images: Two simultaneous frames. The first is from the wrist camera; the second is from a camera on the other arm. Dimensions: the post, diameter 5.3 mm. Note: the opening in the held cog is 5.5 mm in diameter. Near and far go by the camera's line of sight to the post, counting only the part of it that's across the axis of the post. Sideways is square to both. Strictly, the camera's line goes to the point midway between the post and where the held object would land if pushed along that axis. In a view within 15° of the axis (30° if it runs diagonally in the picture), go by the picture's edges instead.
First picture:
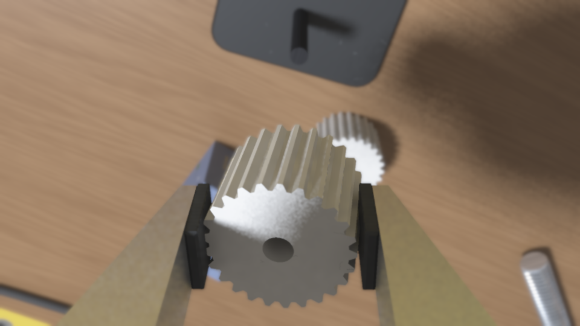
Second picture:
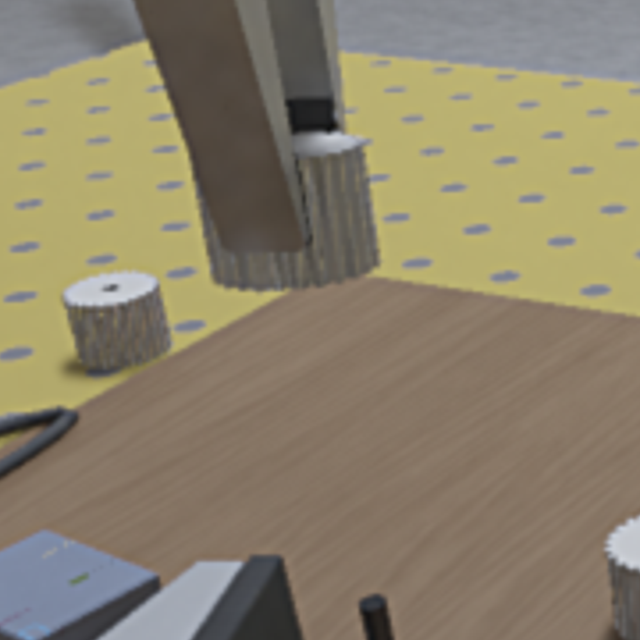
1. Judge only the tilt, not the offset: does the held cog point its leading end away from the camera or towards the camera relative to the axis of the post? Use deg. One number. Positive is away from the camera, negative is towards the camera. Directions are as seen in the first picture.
0

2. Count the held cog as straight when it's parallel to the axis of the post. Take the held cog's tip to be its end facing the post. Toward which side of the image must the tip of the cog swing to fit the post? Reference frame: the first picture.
Left

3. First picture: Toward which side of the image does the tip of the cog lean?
Right

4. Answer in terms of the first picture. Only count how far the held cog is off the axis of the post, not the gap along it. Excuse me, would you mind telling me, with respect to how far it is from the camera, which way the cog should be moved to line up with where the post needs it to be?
Nearer the camera

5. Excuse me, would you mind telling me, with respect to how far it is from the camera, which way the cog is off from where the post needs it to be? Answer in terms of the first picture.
Too far from the camera

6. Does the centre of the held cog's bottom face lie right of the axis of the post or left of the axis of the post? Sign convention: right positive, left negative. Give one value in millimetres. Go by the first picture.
0.1
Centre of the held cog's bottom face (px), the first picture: (294, 184)
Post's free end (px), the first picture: (299, 56)
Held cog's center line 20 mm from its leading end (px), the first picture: (278, 246)
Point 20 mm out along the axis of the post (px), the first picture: (298, 83)
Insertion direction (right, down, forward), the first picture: [0.03, -0.52, 0.85]
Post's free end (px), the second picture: (372, 601)
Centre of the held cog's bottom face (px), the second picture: (297, 270)
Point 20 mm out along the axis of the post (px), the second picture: (354, 510)
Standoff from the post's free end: 67.1 mm
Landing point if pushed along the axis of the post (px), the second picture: (365, 602)
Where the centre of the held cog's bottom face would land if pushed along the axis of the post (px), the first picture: (299, 60)

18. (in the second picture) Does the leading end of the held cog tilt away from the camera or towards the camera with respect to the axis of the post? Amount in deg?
Towards, 7 degrees

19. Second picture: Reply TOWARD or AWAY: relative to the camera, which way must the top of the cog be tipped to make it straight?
TOWARD
